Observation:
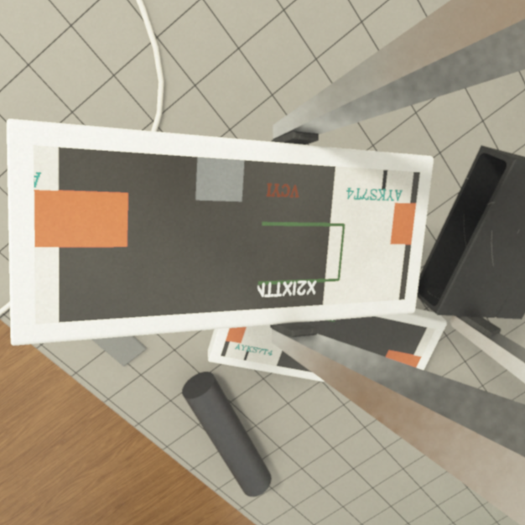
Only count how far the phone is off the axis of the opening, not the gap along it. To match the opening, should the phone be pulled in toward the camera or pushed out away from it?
Pulled in
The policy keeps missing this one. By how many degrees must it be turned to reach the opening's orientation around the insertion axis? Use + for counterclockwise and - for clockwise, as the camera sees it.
-17°
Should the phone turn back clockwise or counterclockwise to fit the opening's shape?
clockwise
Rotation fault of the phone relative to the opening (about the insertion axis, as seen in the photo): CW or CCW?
CCW
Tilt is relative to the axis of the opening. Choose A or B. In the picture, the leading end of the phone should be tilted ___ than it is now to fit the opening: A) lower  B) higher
A
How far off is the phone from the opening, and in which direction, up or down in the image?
2.8 mm down
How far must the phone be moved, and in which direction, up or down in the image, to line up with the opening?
2.8 mm up
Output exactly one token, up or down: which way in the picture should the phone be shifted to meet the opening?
up
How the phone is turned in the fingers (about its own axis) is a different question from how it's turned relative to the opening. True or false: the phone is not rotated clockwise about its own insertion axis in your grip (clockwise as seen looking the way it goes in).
False
